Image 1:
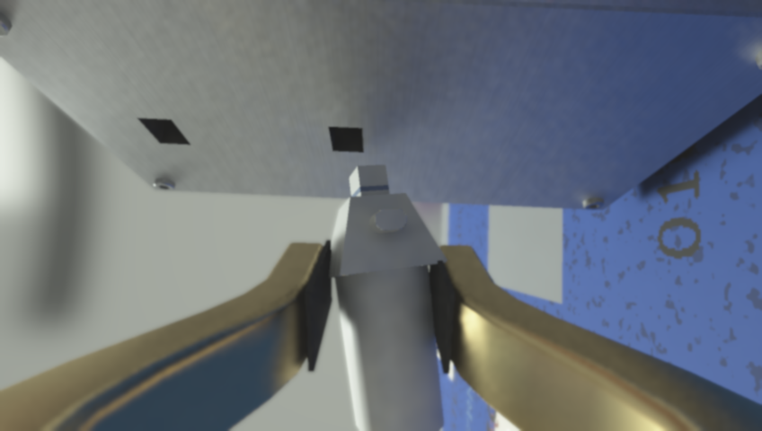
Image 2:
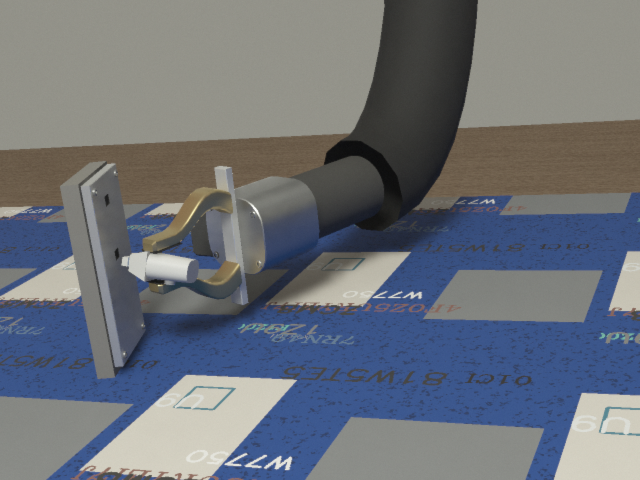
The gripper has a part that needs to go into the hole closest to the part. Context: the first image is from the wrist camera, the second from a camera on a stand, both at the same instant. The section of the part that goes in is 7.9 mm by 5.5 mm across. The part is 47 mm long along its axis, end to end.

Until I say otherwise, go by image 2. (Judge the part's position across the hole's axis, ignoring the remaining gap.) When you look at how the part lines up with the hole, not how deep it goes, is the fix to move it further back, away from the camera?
Yes

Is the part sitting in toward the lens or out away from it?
in

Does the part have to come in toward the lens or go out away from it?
out

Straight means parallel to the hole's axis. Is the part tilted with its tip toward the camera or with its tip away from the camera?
It's tilted 10° with its tip away from the camera.

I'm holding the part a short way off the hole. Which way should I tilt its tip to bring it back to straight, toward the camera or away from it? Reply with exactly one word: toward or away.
toward

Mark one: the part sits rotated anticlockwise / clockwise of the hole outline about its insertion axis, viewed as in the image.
clockwise

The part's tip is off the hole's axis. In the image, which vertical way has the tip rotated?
Up

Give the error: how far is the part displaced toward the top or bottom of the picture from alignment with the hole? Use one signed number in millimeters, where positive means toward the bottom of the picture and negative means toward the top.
+4.7 mm

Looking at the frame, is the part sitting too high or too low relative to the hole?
Too low

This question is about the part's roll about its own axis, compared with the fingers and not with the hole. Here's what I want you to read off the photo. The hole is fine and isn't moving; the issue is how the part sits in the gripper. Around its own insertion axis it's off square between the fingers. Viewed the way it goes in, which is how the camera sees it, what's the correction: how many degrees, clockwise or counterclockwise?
16 degrees counterclockwise

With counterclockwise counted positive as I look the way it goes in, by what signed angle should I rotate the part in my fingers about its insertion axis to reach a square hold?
16°
